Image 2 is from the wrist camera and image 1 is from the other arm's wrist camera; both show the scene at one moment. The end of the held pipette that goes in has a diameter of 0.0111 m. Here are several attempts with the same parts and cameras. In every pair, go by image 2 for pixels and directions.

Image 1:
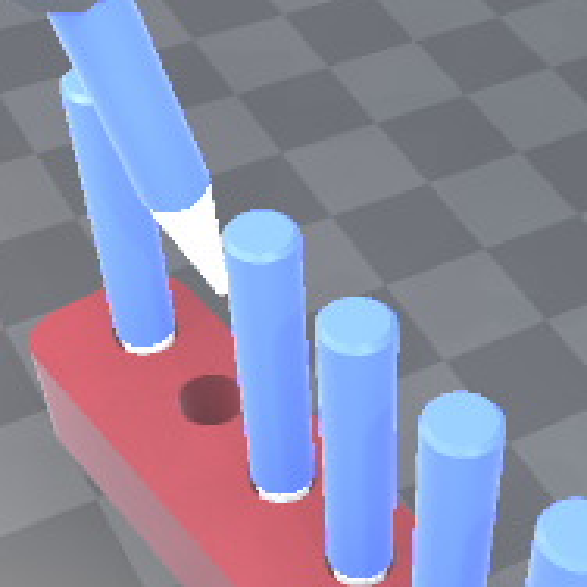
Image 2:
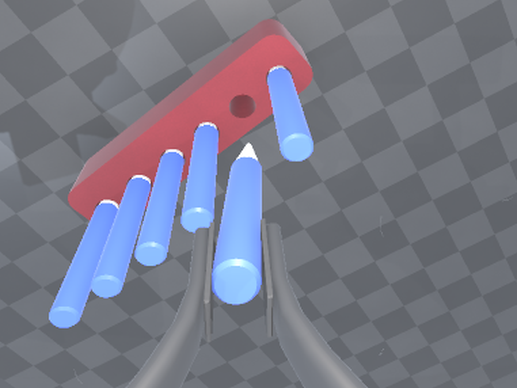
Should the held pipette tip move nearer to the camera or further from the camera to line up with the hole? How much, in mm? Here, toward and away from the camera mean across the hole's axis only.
Nearer, 4.5 mm

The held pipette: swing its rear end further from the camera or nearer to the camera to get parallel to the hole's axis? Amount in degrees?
Further, 12.6°

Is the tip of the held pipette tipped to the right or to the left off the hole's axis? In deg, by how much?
Right, 3.7°
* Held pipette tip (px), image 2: (248, 145)
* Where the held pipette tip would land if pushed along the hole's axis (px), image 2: (246, 114)

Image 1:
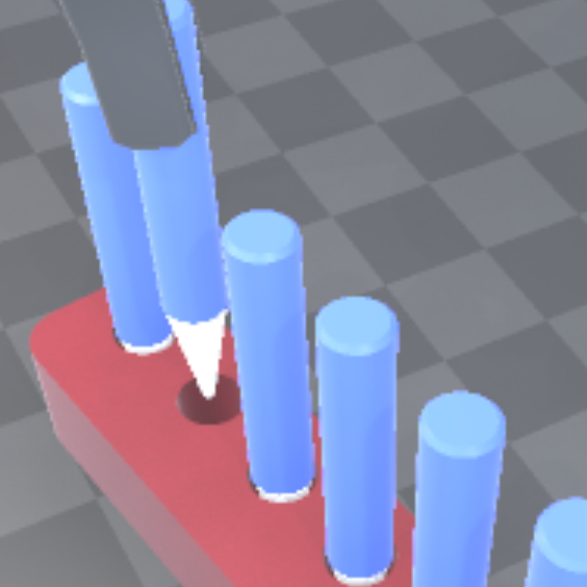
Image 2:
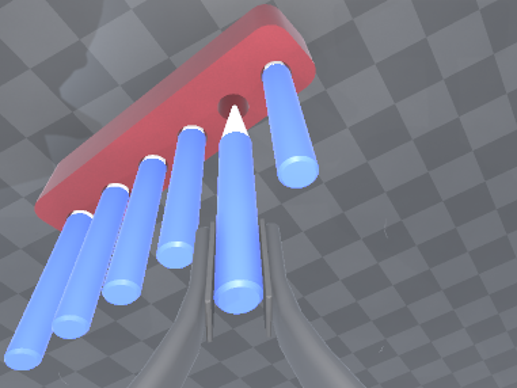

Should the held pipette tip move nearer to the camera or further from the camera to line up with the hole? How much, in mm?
Further, 0.5 mm

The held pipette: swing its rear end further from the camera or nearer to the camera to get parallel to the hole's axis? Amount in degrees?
0.0°

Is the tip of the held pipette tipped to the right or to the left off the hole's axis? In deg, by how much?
0.0°
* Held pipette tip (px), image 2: (234, 107)
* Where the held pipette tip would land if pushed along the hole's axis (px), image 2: (234, 106)

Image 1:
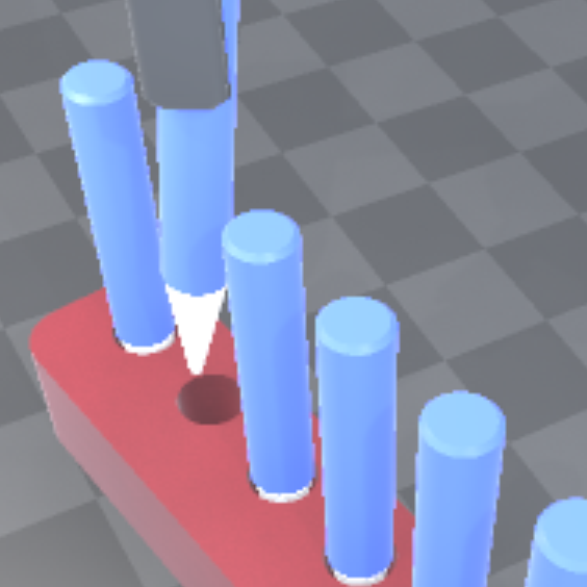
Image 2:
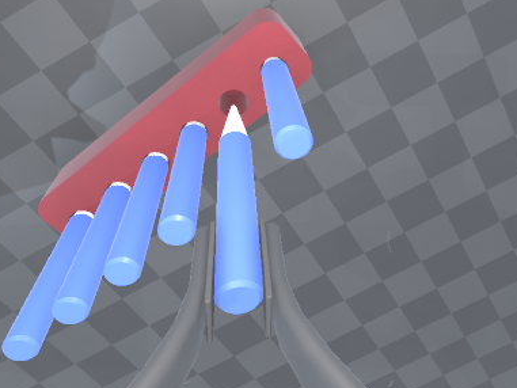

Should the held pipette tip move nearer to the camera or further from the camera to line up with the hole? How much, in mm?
Further, 2.1 mm

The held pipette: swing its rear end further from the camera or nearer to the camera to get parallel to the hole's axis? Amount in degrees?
Nearer, 6.3°

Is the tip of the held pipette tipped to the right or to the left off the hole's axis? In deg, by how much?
Left, 0.9°
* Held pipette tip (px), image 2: (233, 107)
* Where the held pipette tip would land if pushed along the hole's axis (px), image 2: (233, 99)

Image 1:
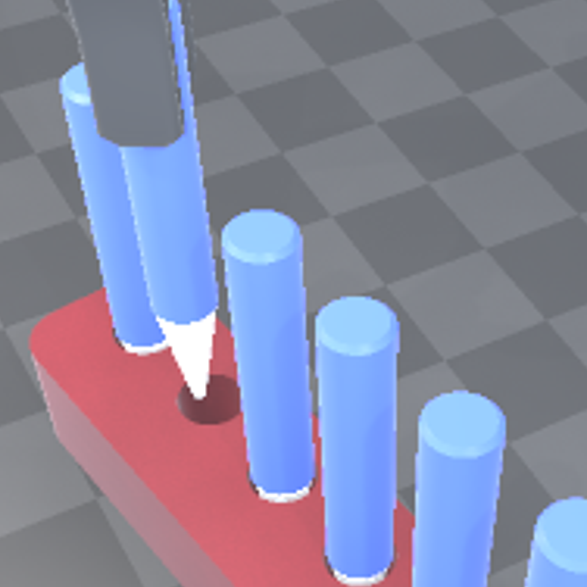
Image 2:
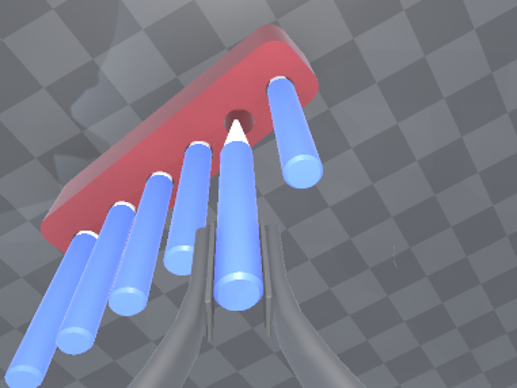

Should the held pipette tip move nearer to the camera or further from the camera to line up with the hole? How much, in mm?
Further, 1.9 mm

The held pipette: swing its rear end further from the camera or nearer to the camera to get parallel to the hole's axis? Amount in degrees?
0.0°

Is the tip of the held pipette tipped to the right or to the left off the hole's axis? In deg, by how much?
0.0°
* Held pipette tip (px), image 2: (236, 121)
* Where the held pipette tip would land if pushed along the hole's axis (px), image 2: (236, 118)

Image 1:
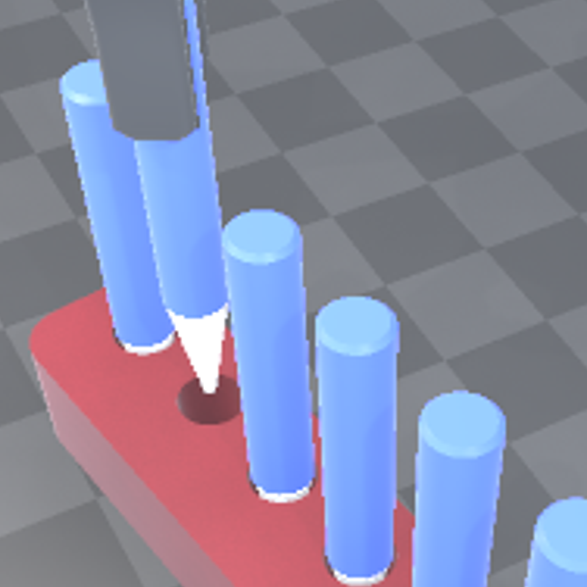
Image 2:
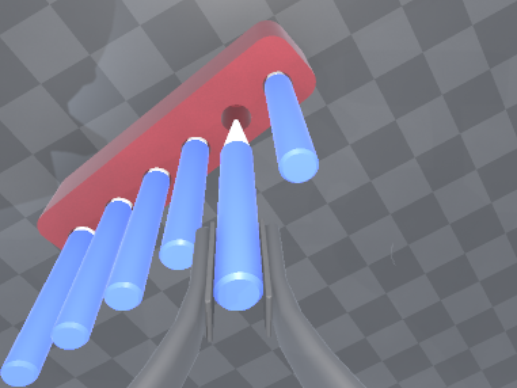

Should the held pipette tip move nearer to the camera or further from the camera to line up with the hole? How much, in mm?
0.0 mm

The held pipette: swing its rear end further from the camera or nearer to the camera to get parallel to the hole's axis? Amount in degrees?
0.0°

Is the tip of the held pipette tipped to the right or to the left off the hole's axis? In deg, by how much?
0.0°
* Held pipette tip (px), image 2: (236, 121)
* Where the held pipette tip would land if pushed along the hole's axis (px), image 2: (236, 118)
